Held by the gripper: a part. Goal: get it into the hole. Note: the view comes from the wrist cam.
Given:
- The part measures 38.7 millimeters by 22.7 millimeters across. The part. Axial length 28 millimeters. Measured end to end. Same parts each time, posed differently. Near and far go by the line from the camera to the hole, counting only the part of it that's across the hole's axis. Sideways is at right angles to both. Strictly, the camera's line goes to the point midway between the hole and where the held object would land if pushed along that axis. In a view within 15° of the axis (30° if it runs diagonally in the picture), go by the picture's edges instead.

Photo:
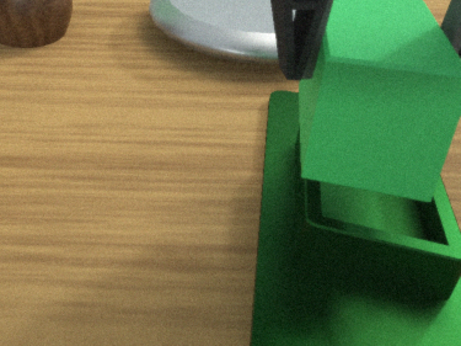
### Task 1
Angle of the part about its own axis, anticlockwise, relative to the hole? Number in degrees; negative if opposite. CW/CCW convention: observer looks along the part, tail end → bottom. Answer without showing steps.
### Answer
0
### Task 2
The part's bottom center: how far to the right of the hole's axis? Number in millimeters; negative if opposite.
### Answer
-5.7
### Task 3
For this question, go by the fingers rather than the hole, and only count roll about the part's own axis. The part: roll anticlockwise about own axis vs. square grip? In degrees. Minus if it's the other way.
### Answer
-20
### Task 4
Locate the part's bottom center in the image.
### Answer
(352, 137)
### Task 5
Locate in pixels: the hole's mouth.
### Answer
(372, 170)

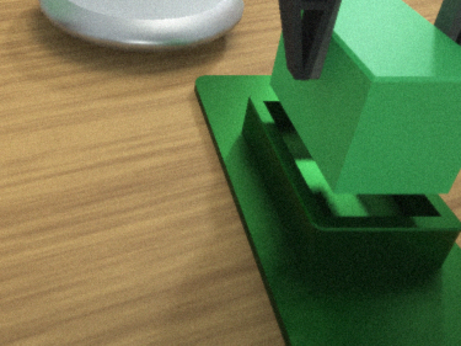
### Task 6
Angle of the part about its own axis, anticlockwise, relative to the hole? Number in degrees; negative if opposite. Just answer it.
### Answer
0
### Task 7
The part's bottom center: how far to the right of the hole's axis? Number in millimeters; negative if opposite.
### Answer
0.0
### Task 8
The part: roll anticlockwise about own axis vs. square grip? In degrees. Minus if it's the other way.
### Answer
0
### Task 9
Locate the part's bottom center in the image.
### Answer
(345, 133)
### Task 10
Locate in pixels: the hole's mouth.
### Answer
(340, 150)

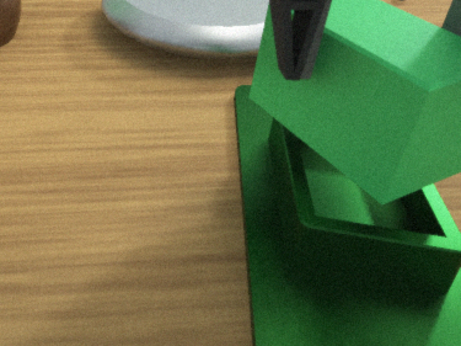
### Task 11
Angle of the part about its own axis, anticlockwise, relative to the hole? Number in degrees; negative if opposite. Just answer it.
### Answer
36
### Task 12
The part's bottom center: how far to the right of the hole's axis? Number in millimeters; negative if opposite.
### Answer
-4.0
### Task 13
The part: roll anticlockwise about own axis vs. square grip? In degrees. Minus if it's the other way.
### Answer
23
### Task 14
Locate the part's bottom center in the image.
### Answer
(344, 133)
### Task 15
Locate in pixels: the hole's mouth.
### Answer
(355, 162)

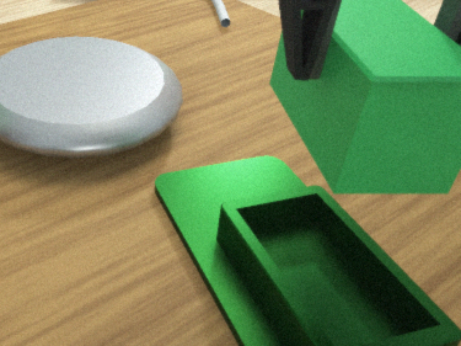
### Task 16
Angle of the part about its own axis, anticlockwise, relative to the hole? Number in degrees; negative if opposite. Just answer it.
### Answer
-13
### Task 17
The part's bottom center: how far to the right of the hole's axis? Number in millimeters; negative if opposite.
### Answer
-2.6
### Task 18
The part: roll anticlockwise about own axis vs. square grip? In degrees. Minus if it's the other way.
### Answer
0
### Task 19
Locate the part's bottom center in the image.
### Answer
(345, 133)
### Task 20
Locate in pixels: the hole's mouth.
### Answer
(325, 259)

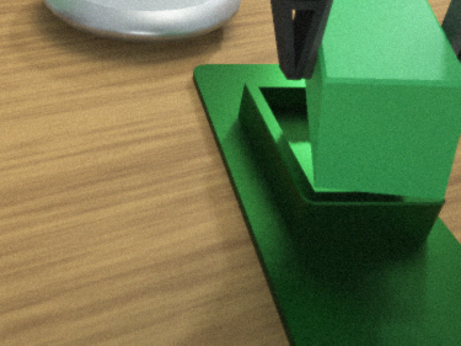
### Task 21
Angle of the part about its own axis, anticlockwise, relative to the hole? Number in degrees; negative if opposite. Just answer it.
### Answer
-18
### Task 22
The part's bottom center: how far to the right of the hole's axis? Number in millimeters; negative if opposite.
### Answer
6.4
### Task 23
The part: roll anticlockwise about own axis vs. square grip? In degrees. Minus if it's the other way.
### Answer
-18
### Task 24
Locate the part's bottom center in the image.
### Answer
(362, 132)
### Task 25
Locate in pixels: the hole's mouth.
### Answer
(330, 132)

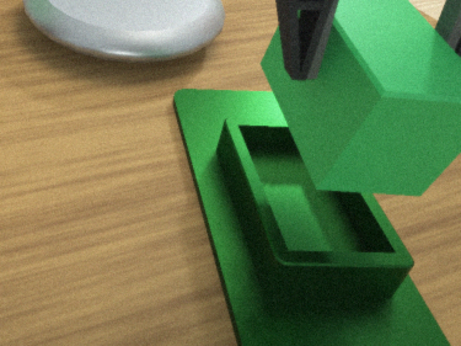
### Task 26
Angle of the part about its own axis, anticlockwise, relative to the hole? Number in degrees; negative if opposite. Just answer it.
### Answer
1
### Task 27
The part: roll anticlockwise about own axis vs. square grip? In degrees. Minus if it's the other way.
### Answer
1
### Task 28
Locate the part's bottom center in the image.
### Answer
(329, 124)
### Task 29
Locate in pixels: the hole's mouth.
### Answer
(307, 181)

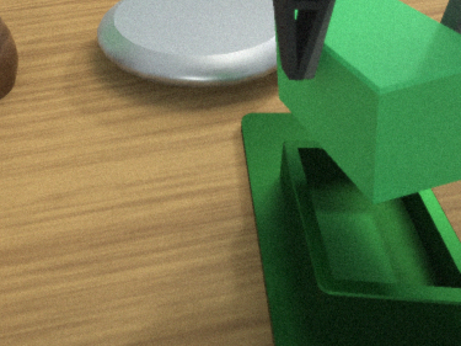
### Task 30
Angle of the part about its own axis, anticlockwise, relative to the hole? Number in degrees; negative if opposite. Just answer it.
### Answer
18
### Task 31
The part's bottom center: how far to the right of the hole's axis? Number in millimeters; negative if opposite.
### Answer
-3.5
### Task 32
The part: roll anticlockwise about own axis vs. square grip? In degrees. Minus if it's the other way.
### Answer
7
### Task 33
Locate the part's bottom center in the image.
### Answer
(367, 133)
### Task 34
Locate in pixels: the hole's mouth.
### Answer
(369, 206)

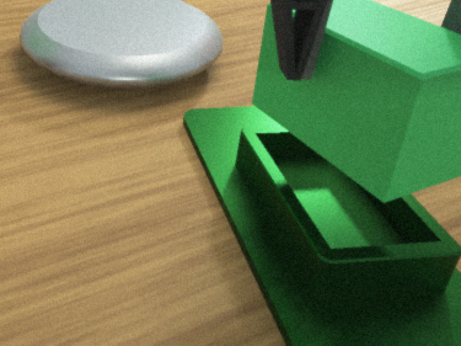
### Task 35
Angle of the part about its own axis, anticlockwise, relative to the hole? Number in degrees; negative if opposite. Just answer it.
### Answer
16
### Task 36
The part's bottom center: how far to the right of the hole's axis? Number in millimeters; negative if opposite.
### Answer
-0.1
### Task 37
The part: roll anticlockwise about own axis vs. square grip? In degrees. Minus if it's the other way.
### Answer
21
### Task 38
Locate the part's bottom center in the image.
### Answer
(347, 137)
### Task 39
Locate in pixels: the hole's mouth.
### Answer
(335, 180)
